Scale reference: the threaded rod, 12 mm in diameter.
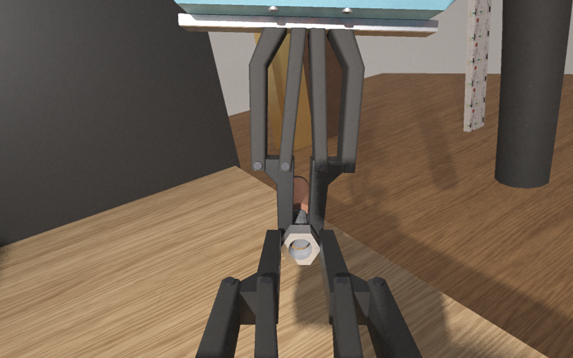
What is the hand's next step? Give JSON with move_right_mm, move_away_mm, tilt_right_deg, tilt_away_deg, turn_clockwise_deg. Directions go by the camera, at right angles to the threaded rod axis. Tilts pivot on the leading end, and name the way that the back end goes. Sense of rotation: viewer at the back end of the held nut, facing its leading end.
{"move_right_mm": 0.4, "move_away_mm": 0.1, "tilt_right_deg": 0, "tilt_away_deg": 0, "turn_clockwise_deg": 0}

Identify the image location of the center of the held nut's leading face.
[299, 240]

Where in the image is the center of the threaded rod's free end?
[300, 239]

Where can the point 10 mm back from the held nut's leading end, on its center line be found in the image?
[300, 249]

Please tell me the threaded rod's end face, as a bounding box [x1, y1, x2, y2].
[290, 230, 310, 248]

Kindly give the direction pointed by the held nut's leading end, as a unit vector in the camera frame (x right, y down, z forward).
[0.01, -0.33, 0.94]

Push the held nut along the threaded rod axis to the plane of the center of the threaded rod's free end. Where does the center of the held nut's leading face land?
[299, 239]

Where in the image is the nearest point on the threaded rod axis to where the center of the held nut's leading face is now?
[300, 240]
